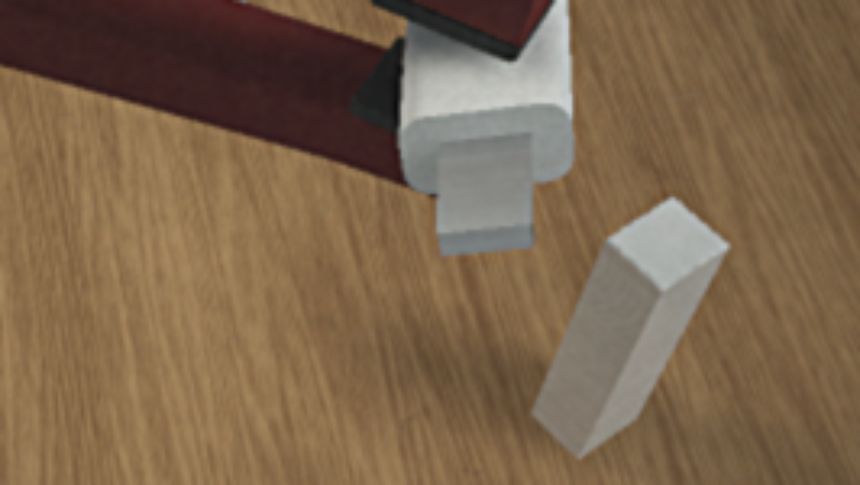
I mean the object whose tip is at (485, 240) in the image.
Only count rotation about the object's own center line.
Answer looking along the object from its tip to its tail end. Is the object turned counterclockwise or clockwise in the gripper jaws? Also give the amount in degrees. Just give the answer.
Counterclockwise, 17.2°

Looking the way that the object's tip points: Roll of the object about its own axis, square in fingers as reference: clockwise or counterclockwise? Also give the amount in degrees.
Clockwise, 17.2°

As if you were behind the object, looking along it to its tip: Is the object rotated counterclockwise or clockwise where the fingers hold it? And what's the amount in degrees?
Clockwise, 17.2°

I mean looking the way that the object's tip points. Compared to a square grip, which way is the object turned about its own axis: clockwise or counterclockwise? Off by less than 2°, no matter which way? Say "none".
Clockwise
